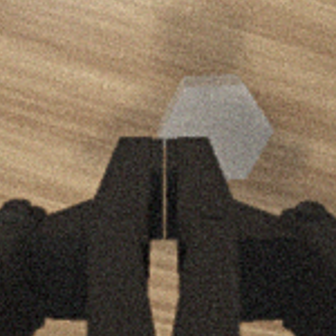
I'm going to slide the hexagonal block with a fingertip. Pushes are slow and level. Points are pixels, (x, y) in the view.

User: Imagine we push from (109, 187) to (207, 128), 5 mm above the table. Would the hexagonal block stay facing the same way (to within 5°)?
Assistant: Yes.

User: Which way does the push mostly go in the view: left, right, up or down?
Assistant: right
